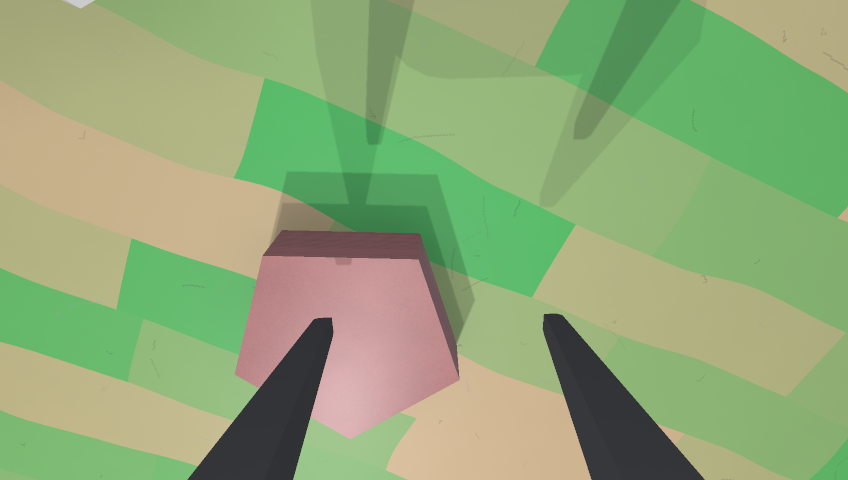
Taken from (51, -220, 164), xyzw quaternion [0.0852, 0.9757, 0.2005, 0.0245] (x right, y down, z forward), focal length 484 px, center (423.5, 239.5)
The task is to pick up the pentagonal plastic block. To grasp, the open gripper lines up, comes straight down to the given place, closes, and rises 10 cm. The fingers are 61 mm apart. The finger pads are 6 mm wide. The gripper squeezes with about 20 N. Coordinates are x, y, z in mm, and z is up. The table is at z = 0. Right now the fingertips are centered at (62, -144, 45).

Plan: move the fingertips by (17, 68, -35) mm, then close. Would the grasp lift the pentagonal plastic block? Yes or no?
No

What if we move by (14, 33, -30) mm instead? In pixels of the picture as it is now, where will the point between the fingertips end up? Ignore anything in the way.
(414, 358)

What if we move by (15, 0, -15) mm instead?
(391, 304)
